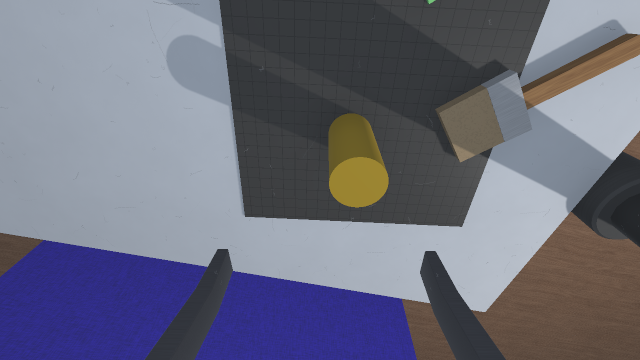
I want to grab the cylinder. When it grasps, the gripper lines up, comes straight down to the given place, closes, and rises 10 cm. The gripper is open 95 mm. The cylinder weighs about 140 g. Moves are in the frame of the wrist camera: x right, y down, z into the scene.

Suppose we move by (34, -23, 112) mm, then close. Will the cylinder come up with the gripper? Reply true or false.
false
